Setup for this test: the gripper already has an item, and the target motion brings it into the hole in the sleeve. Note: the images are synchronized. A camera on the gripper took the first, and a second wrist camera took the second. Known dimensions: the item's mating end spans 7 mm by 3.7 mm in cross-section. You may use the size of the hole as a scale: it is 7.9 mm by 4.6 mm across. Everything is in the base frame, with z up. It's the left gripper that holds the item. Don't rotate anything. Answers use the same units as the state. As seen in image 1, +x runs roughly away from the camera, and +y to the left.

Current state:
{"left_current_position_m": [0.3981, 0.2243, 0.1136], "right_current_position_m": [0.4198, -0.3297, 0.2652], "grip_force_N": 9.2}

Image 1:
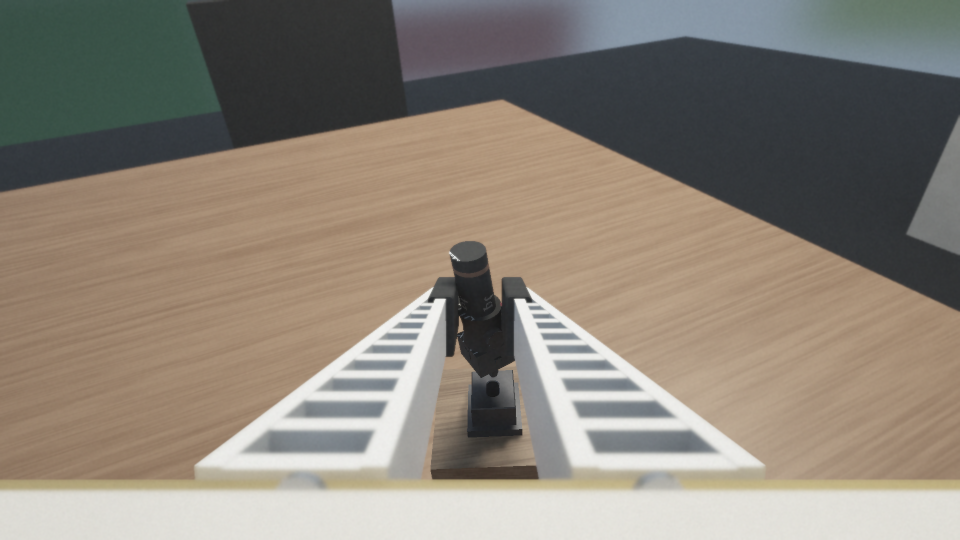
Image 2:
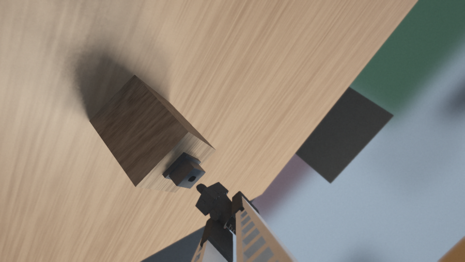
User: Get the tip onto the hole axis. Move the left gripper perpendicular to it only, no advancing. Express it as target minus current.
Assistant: [-0.0024, 0.0000, 0.0000]

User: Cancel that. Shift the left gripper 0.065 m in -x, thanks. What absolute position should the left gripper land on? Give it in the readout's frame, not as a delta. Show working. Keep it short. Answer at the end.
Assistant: Now at [0.3981, 0.2243, 0.1136]
Move by [-0.0650, 0.0000, 0.0000]
x: 0.3981 - 0.0650 = 0.3331
y: 0.2243 + 0.0000 = 0.2243
z: 0.1136 + 0.0000 = 0.1136
Final answer: [0.3331, 0.2243, 0.1136]
